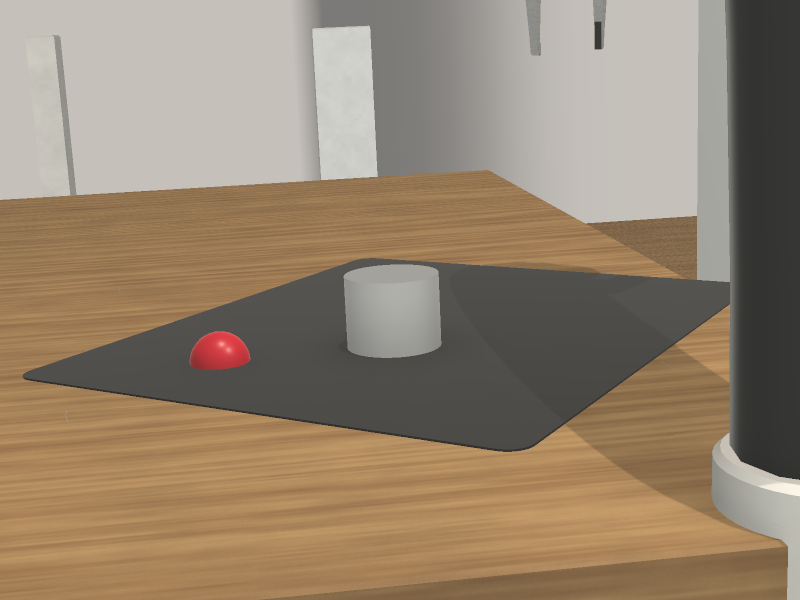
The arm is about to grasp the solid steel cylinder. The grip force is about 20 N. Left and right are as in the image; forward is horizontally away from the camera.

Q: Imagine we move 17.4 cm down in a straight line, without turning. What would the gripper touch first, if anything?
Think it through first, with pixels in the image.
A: Path of the gripper's tip: [568, 52] to [572, 306]
Height above the table: 16.4 cm to -0.9 cm
After 16.5 cm, a finger hits the table at [545, 305].
Answer: The table
